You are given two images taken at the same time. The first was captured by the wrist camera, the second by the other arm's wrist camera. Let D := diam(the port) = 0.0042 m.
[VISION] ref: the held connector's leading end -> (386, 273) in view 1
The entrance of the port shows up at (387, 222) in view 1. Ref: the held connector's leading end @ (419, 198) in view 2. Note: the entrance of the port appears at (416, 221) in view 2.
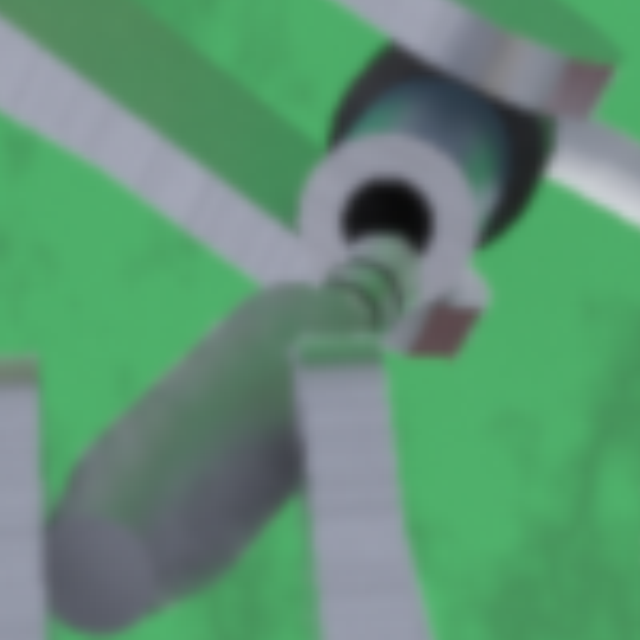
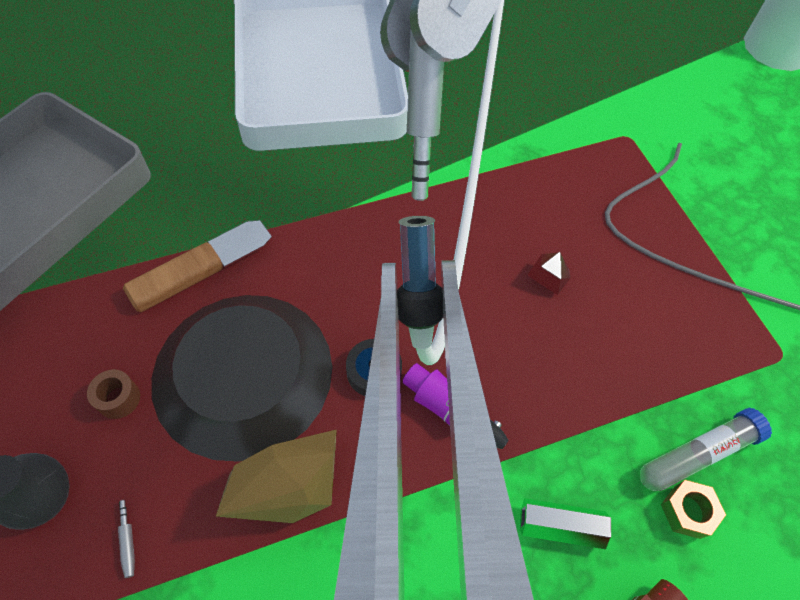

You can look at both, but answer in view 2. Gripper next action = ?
Tilt the held connector's rear end 5.0° left and 4.5° to the far side, pivoting on its tip. Shift the held connector 0.8 mm left and 1.1 mm to the near side. Then guide it straight in.
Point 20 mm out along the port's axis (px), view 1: (317, 329)
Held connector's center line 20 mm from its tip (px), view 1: (256, 406)
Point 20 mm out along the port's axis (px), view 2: (412, 125)
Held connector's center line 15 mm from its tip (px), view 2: (423, 127)
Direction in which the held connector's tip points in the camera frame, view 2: [-0.04, 0.88, 0.48]
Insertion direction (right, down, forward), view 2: [0.05, 0.91, 0.41]
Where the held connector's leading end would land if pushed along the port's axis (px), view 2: (420, 219)
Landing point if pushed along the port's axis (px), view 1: (401, 249)
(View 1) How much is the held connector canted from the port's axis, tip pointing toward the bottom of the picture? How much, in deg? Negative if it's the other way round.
-2.5
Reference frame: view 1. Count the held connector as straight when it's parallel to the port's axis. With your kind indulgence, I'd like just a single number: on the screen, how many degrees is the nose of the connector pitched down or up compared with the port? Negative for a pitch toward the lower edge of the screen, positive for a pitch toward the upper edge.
+2.5°
